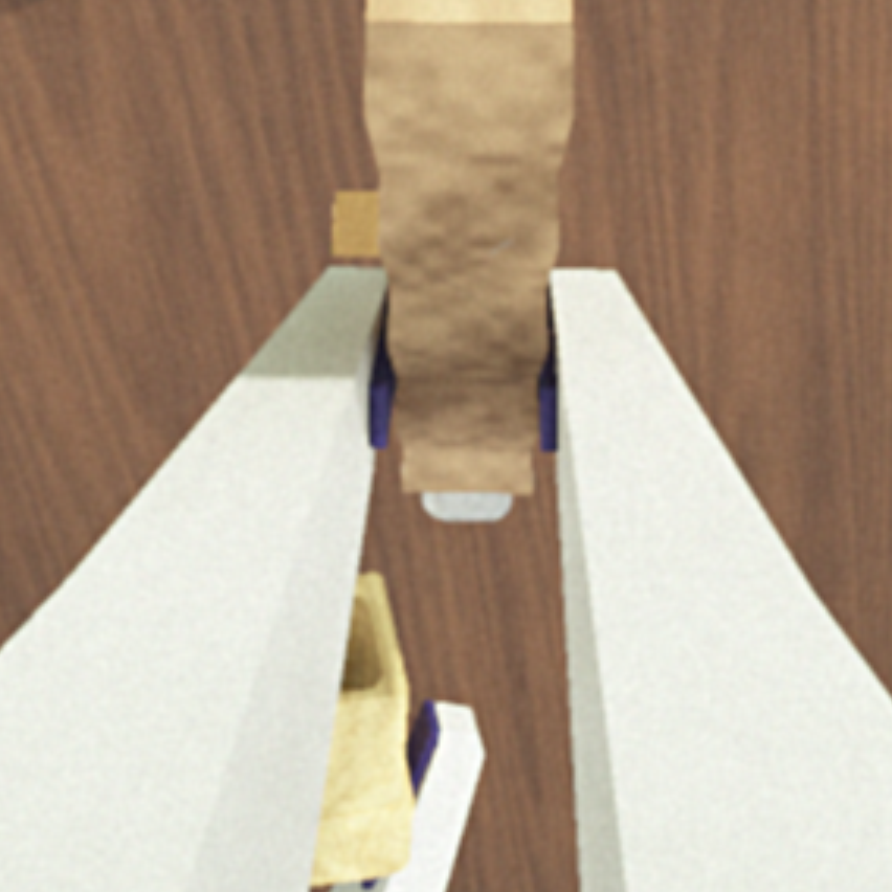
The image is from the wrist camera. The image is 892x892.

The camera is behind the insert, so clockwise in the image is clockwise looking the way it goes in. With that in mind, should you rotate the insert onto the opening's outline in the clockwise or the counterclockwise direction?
Rotate it in the counterclockwise direction.
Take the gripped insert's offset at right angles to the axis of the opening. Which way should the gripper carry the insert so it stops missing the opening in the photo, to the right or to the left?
It should carry it to the left.
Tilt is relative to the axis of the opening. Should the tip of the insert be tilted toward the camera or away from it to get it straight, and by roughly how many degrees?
Toward the camera, 34°
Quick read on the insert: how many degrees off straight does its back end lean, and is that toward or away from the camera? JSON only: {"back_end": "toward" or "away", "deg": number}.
{"back_end": "toward", "deg": 34}
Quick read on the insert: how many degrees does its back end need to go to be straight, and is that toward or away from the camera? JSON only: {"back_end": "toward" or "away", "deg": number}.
{"back_end": "away", "deg": 34}
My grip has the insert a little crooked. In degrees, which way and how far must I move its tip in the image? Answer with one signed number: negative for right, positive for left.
3°
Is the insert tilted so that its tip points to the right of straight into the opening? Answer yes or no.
yes
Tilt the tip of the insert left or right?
Left
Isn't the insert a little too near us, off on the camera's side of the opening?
Yes
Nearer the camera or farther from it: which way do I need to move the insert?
Farther from it.
